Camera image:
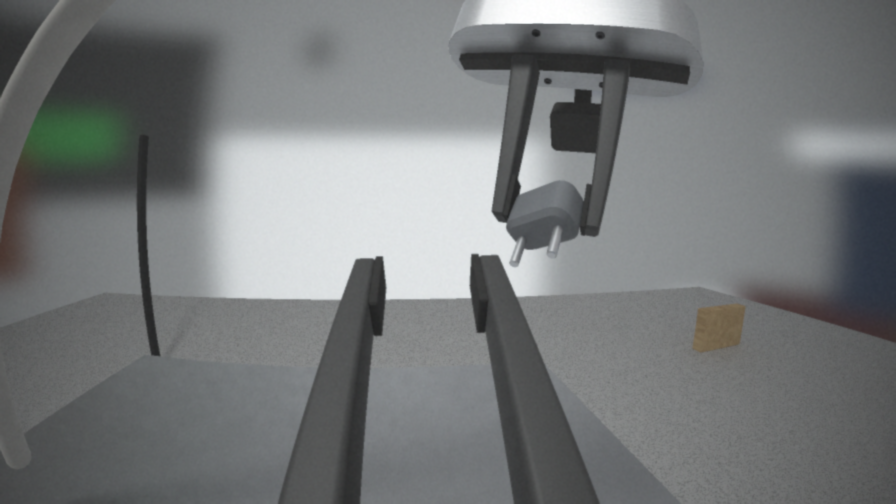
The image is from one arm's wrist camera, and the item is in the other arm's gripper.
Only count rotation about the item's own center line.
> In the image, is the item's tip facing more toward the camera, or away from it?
Toward
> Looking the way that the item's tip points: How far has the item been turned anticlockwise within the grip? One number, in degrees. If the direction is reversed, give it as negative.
-31
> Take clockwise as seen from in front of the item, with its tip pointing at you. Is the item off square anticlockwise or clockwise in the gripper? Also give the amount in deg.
31° anticlockwise
